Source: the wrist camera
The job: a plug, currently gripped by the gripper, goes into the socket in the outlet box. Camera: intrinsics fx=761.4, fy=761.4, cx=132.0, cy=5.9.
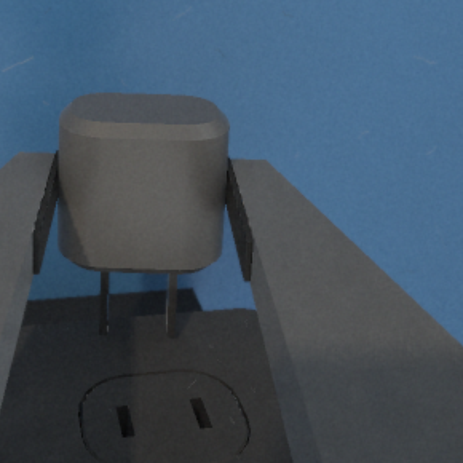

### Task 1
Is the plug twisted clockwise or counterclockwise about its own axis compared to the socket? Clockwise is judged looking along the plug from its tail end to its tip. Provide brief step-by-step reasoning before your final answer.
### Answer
Across its tip, its midline runs from [99, 326] to [173, 328]
Matched to the socket, that would run from [100, 330] to [172, 324]
So it's rolled about 11° clockwise
Answer: clockwise

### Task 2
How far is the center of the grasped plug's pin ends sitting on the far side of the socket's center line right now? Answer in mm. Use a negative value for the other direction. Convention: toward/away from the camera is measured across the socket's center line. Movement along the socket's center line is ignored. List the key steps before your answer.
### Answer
Tip at [136, 327], socket at [163, 416]
Gap along the axis ≈ 1.3 mm
Pushed straight in, it lands at [136, 333]
Its miss has a component of 80.8 px away from the camera
Scale that way ≈ 3.75 px/mm
Offset = 80.8 / 3.75 = 21.5 mm
Answer: 21.5

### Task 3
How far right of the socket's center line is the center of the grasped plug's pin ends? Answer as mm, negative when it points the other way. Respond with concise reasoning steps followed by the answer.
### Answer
Tip at [136, 327], socket at [163, 416]
Gap along the axis ≈ 1.3 mm
Pushed straight in, it lands at [136, 333]
Its miss has a component of 29.7 px left
Scale that way ≈ 5.61 px/mm
Offset = 29.7 / 5.61 = 5.3 mm
Answer: -5.3

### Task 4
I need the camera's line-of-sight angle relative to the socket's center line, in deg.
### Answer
50

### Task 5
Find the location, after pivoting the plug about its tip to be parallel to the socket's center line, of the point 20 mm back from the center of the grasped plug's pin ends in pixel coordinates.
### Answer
[140, 231]

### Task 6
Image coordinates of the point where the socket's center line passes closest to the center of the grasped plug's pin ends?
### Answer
[163, 409]

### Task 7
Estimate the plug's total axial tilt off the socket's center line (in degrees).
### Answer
0
